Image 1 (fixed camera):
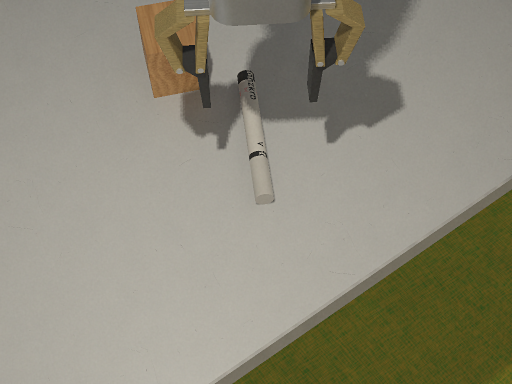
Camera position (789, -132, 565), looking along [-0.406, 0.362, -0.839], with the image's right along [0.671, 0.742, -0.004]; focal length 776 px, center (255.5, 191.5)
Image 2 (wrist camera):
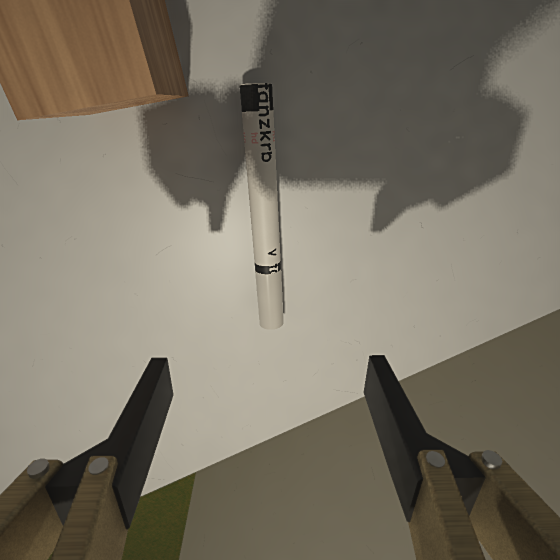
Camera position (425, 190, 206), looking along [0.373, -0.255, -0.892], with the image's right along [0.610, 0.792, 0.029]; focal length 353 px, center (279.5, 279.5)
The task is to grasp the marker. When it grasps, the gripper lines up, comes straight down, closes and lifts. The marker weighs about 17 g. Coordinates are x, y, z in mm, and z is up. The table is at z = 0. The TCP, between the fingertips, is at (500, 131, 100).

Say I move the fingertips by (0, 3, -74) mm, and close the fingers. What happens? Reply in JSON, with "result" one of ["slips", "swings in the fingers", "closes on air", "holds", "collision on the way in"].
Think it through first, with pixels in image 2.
Open fingertips: (206, 283) and (338, 283)
Their height above the table: 26 mm
Way in: clear.
Between the pads: nothing. They close 10 mm short of it.
Answer: {"result": "closes on air"}

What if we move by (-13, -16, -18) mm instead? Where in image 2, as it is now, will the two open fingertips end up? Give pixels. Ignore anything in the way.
(133, 347) and (310, 346)

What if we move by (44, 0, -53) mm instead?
(250, 358) and (383, 357)

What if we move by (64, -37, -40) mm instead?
(222, 426) and (352, 424)

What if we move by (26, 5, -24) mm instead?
(230, 369) and (390, 367)

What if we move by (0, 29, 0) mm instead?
(228, 337) and (433, 336)

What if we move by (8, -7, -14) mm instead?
(179, 374) and (353, 372)

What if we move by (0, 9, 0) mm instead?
(187, 365) and (385, 363)
